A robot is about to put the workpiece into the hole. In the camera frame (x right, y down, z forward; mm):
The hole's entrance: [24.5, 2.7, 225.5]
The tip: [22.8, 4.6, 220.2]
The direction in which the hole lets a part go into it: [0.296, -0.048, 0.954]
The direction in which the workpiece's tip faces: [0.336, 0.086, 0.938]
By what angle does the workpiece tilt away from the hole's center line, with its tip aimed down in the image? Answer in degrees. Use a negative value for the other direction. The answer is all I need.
8
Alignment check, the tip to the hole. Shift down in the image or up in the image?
Up
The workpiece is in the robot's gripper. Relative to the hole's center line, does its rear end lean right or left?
Left
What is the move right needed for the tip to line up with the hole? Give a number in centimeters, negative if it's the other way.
0.0
